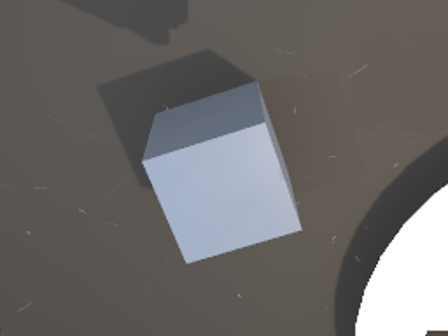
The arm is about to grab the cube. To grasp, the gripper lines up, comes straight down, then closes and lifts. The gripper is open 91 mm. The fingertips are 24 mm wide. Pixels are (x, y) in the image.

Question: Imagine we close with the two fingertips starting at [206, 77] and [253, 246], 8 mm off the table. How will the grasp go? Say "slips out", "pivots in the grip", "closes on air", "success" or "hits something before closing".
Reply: success
